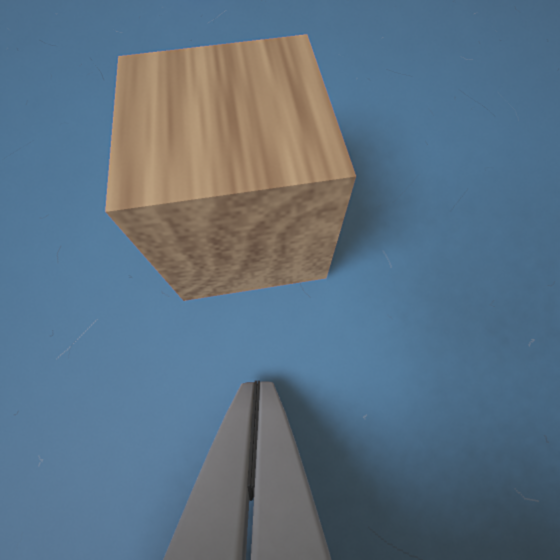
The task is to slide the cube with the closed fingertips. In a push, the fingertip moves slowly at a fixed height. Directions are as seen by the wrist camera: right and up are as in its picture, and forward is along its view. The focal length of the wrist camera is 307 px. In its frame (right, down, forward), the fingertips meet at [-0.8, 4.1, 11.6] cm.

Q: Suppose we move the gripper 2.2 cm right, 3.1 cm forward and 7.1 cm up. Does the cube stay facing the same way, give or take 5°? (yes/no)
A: no

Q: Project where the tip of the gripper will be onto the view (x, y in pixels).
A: [308, 217]

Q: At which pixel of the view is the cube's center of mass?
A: [237, 183]

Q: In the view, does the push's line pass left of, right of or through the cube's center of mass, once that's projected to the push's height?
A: Right of it
